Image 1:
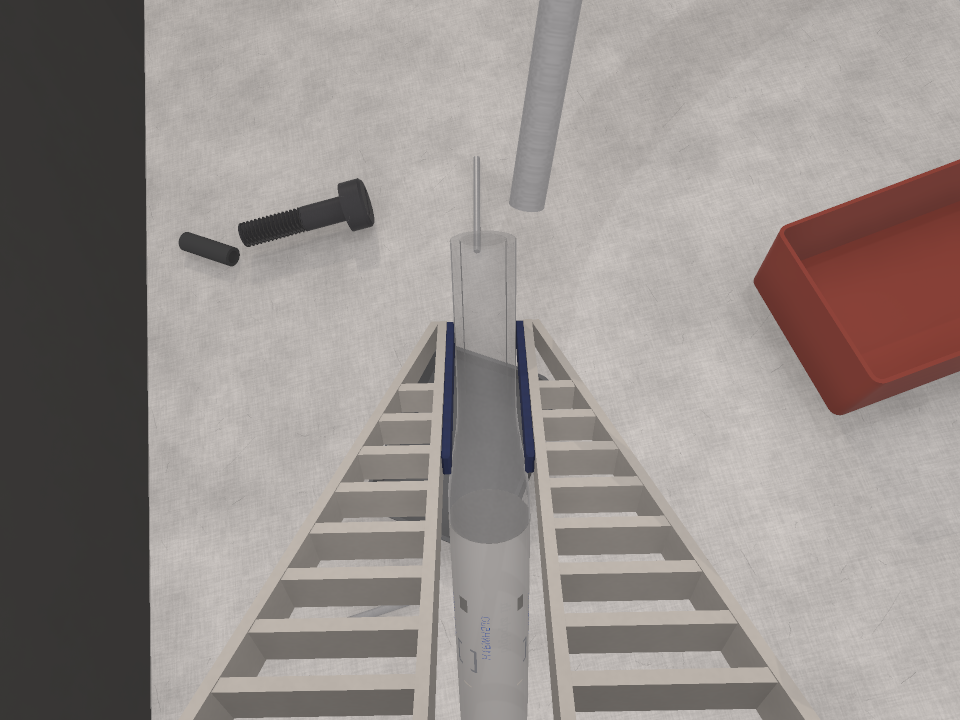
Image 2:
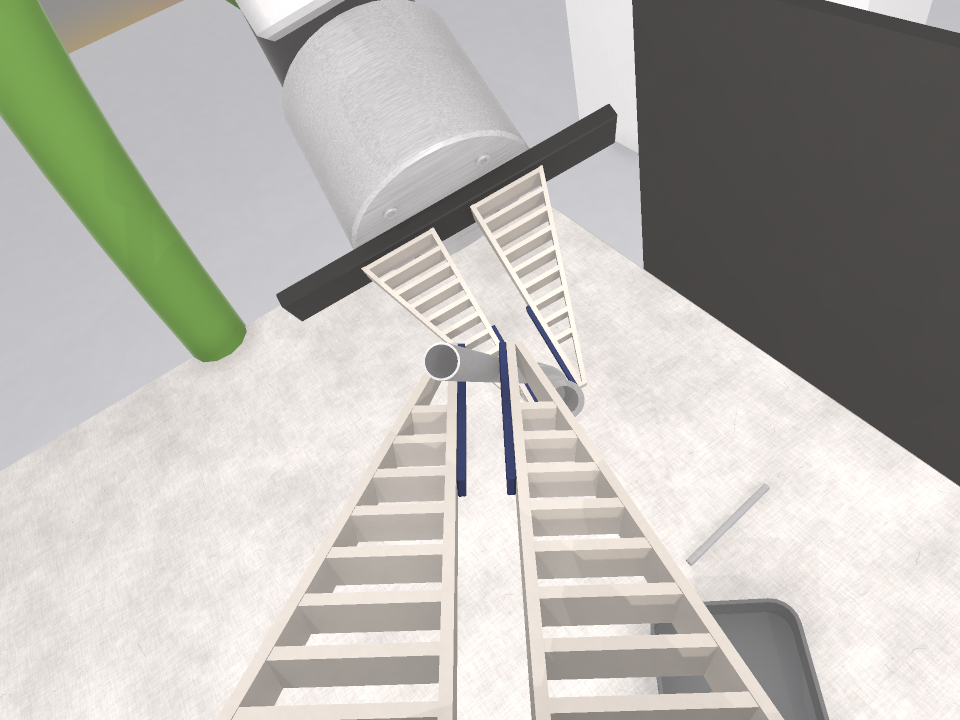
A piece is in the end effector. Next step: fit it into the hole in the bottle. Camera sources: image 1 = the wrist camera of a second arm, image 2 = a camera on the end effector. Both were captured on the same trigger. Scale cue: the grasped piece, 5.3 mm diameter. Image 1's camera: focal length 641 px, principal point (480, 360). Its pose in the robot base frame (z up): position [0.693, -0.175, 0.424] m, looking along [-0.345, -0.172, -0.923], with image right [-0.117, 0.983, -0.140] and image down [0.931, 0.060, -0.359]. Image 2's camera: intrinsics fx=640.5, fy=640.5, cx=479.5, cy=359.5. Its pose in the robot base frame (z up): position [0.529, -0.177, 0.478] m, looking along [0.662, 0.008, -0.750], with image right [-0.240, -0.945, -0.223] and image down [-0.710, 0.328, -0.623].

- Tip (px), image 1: (526, 204)
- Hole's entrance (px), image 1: (483, 239)
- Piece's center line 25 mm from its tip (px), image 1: (558, 16)
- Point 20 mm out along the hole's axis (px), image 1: (480, 116)
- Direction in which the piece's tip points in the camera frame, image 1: [-0.12, 0.81, 0.57]
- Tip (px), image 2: (524, 373)
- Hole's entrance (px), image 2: (564, 400)
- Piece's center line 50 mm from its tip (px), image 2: (490, 368)
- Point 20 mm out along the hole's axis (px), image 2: (574, 406)
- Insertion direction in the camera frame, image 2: [0.00, -0.02, 1.00]
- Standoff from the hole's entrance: 8.8 mm
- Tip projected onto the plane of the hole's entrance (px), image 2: (522, 372)
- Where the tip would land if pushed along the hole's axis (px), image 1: (526, 261)
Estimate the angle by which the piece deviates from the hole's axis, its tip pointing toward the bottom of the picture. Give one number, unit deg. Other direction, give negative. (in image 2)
3
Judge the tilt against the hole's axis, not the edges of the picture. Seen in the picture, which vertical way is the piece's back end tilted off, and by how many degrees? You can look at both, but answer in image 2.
Up, 3°
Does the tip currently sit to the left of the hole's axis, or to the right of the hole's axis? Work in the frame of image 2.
Left
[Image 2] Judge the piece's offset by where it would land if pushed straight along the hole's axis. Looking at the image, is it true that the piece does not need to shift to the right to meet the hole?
No
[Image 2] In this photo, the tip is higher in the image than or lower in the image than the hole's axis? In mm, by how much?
Higher, 7.8 mm
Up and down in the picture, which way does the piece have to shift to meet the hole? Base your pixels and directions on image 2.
Down
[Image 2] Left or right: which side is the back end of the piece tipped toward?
Left
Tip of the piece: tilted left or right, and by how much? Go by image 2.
Right by 11°
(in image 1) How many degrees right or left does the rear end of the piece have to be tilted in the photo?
8° left.
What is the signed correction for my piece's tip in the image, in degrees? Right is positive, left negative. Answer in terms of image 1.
8°
